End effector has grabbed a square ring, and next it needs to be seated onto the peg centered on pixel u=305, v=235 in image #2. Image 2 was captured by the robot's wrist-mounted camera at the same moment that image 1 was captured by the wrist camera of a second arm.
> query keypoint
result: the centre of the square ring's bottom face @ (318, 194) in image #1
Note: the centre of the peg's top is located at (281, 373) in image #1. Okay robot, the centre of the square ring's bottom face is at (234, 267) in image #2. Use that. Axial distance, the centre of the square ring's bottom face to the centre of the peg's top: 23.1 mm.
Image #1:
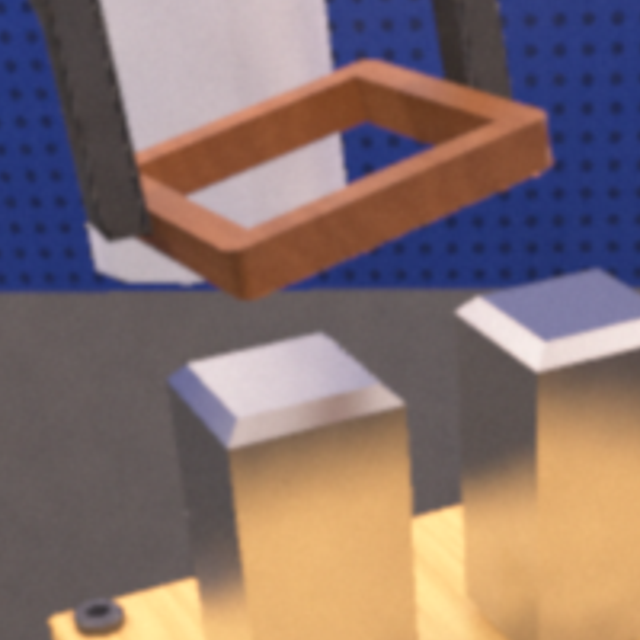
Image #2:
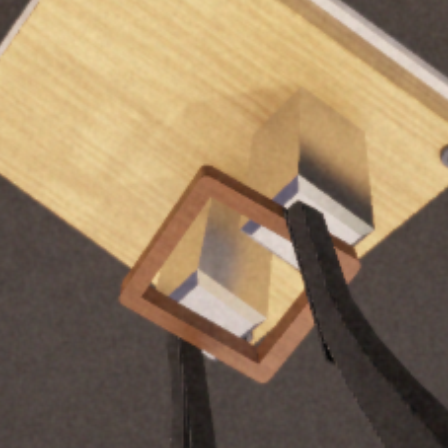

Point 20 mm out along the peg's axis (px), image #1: (262, 182)
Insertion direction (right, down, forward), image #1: [0.06, 0.81, 0.59]
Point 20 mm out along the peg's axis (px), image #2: (303, 306)
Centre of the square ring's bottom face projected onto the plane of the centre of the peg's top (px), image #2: (245, 191)
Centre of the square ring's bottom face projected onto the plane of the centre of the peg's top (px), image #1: (337, 430)
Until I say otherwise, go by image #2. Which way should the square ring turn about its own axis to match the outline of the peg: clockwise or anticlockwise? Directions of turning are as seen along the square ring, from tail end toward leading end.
Clockwise
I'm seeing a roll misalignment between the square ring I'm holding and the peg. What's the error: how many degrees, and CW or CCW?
6° CCW
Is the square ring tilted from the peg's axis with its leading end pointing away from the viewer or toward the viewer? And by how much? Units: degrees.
Away, 7°
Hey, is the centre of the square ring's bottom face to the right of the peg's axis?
No
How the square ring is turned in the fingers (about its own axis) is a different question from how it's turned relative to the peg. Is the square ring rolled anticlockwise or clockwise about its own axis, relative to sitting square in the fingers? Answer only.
Anticlockwise
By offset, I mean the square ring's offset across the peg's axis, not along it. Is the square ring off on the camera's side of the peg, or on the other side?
the camera's side
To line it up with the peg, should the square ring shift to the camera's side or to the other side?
the other side
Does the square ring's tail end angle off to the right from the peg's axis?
Yes
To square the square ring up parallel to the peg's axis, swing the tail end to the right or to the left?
Left
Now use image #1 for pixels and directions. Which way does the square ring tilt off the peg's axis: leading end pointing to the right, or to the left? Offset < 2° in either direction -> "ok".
Right
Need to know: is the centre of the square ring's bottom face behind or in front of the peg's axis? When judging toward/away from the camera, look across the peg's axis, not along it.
In front
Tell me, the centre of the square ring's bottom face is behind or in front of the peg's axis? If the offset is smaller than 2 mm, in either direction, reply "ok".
In front
